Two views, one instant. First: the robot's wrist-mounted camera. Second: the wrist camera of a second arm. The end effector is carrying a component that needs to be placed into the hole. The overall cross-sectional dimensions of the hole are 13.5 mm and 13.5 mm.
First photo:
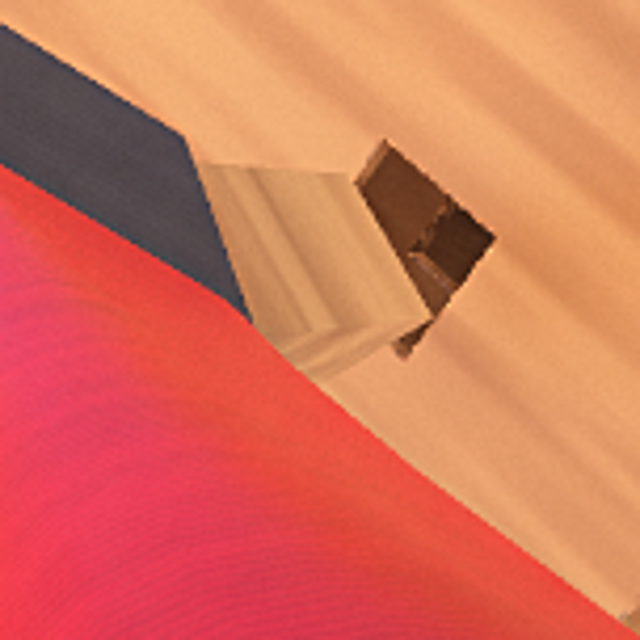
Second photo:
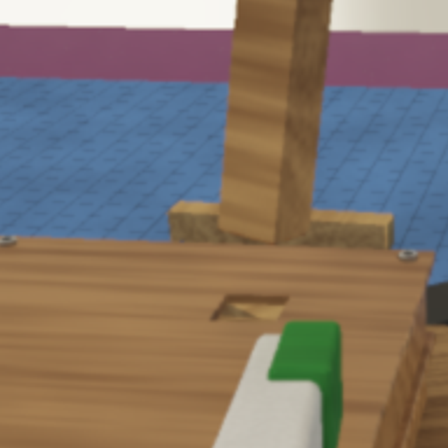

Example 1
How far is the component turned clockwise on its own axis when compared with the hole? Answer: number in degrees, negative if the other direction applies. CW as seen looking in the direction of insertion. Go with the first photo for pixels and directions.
+19
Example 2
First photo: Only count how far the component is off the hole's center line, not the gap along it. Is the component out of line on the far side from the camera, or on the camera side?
On the camera side, 3.0 mm.
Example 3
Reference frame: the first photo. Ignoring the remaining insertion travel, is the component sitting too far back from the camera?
No.
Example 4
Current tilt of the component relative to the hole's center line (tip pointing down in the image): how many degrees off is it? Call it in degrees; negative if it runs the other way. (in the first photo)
0
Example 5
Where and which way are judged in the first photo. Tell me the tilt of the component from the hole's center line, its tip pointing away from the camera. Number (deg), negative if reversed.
+11
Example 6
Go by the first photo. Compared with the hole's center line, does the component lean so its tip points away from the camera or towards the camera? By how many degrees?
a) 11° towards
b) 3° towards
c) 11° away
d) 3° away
c
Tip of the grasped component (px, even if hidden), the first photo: (324, 287)
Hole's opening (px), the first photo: (393, 248)
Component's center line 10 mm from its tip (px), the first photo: (277, 290)
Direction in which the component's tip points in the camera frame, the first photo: [0.52, 0.01, 0.85]
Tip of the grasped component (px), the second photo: (263, 233)
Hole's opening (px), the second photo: (250, 307)
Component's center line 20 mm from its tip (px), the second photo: (272, 133)
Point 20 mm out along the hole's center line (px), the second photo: (242, 216)
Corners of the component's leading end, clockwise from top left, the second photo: (222, 231), (255, 221), (304, 235), (272, 244)
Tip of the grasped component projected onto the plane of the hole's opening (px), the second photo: (269, 308)
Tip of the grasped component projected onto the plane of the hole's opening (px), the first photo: (427, 280)
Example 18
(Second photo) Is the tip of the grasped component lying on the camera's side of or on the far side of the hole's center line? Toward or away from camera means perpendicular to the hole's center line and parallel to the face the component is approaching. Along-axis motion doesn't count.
Camera's side
